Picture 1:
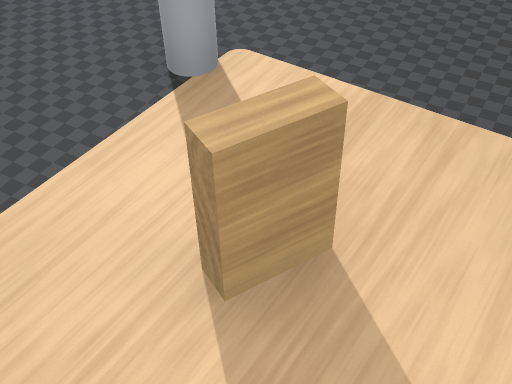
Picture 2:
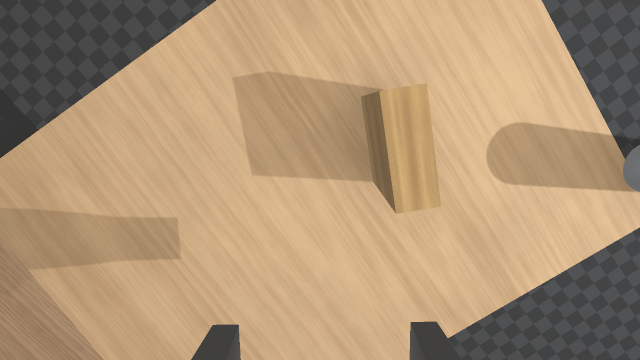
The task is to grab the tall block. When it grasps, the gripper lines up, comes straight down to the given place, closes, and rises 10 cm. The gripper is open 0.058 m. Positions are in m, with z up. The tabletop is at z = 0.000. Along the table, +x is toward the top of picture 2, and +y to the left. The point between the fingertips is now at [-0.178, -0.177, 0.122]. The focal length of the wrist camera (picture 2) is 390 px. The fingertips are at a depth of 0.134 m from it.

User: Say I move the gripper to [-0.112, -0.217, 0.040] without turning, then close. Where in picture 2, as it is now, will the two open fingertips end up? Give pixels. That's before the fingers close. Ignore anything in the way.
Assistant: [346, 143] and [458, 141]

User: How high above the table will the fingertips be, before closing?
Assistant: 0.040 m

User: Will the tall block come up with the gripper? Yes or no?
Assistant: Yes

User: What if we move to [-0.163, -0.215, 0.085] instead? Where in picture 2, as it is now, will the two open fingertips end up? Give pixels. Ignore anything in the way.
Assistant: [345, 269] and [481, 267]
